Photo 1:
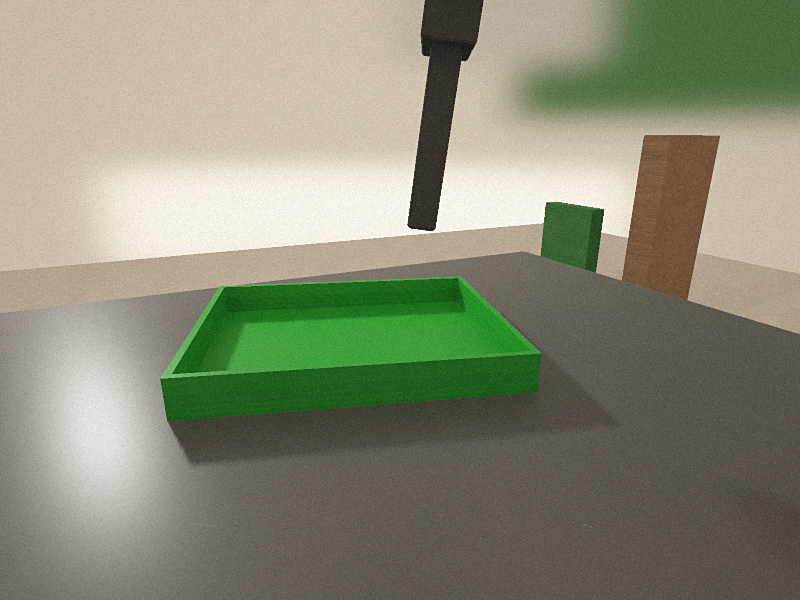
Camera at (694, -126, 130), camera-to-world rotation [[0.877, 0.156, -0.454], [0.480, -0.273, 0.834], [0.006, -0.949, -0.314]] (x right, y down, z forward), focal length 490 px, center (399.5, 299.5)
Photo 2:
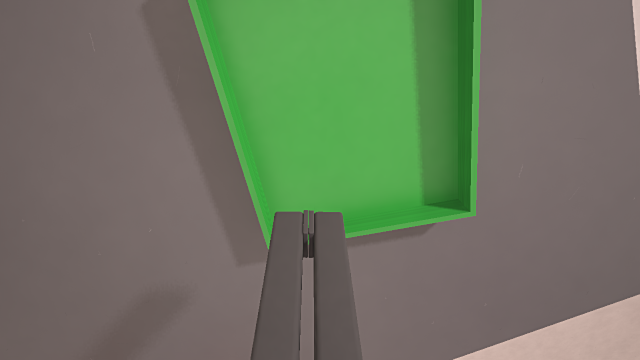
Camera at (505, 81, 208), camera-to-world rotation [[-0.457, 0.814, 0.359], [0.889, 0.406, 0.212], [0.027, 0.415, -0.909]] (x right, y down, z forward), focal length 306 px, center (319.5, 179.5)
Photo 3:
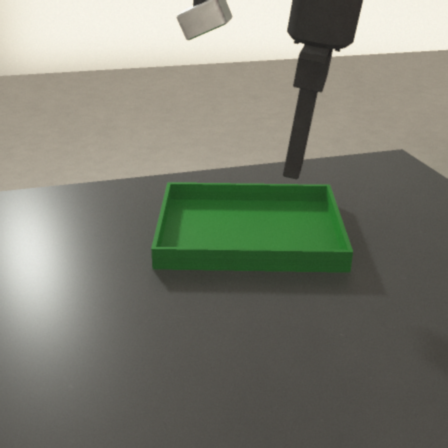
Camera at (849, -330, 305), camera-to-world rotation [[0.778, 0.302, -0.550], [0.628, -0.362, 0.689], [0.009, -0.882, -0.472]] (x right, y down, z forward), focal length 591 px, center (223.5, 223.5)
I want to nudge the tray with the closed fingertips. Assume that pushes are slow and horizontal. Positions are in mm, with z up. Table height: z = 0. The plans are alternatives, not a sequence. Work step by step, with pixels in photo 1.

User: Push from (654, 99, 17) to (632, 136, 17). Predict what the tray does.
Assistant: Center of mass: (352, 338)
Path: (545, 379) to (522, 344)
Looking along the push, its line passes 100 mm right of the center of mass.
Pushing on the right turns it counterclockwise.
Answer: It slides, and turns counterclockwise by about 15° (seen from above).

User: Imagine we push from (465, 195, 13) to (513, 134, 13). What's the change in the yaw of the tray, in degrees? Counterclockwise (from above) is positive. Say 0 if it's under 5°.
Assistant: Center of mass: (352, 338)
Path: (342, 284) to (348, 316)
Looking along the push, its line passes 1 mm right of the center of mass.
That leaves almost no lever to turn it.
Answer: 0

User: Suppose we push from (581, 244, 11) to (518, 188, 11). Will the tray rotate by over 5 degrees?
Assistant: Center of mass: (352, 338)
Path: (496, 292) to (394, 299)
Looking along the push, its line passes 58 mm right of the center of mass.
Pushing on the right turns it counterclockwise.
Answer: Yes

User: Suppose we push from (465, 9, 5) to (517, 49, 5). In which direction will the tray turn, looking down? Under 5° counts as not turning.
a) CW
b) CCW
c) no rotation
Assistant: Center of mass: (352, 338)
Path: (137, 387) to (266, 379)
Looking along the push, its line passes 49 mm right of the center of mass.
Pushing on the right turns it counterclockwise.
Answer: b
